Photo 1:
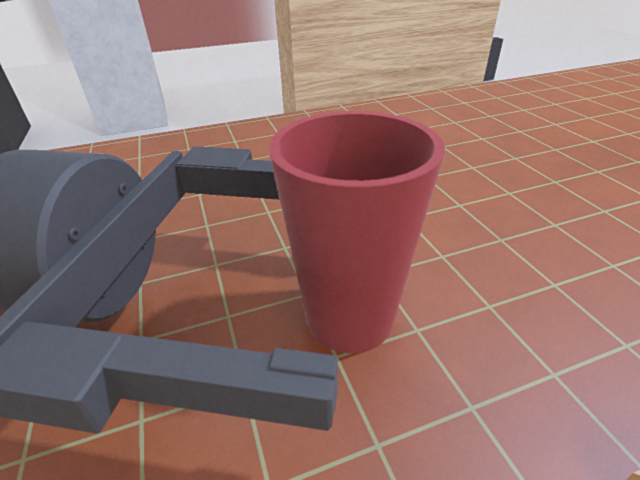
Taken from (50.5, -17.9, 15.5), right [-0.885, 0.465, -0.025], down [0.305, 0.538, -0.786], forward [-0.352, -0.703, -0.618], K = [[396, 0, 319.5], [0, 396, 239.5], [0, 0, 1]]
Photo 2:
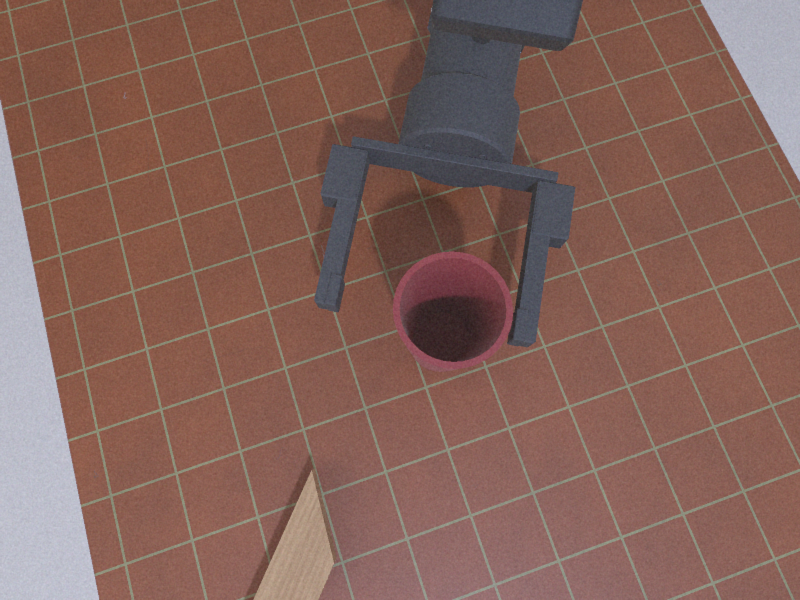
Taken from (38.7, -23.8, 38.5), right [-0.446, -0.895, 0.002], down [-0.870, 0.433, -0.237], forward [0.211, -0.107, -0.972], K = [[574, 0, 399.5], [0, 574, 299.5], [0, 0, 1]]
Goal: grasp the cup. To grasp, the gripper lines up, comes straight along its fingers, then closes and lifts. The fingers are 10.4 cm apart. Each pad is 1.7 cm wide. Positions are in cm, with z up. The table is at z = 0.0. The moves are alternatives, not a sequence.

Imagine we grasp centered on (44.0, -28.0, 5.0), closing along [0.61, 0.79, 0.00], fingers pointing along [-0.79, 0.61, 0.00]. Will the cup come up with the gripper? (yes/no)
yes

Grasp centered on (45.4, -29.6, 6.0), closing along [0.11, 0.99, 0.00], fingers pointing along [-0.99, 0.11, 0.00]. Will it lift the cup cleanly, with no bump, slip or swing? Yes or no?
No

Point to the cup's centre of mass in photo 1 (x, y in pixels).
(352, 246)

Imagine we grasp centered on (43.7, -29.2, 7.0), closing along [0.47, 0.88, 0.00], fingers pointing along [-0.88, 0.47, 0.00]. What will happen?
It's held firmly, and lifts cleanly.

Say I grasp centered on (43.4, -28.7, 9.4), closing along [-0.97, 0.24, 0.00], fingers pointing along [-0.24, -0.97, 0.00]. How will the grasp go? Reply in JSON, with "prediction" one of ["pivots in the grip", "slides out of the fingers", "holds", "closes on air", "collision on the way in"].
{"prediction": "holds"}

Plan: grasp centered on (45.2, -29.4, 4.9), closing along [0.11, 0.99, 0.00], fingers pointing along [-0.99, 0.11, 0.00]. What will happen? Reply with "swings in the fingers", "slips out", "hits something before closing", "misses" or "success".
slips out

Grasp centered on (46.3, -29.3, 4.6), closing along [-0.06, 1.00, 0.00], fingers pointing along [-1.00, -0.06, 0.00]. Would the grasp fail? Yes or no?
Yes

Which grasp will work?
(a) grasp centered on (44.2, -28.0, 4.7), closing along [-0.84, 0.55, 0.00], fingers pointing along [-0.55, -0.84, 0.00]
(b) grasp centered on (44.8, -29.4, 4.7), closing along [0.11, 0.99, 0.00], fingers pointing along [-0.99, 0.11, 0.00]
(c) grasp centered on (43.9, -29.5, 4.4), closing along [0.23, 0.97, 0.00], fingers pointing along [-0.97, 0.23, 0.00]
(c)
